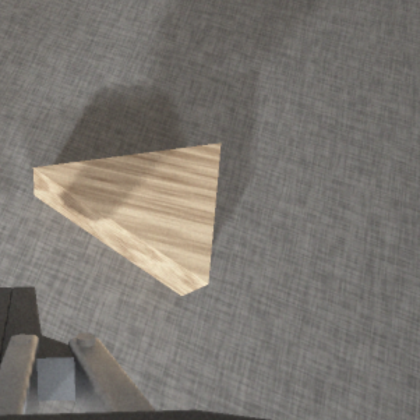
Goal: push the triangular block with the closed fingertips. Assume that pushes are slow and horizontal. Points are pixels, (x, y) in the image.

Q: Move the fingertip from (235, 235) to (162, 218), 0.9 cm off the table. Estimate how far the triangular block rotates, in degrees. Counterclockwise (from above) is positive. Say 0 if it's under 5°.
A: 0

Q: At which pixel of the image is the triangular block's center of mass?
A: (143, 208)
